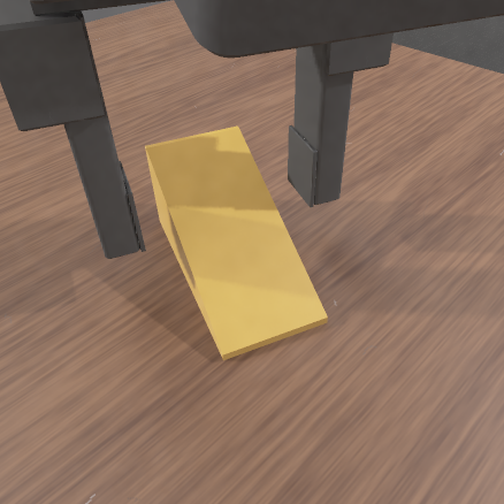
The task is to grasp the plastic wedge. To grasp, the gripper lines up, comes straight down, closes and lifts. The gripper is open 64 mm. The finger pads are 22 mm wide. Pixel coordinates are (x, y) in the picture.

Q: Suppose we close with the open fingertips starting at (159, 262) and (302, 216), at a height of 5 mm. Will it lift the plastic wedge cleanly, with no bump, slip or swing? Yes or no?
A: Yes
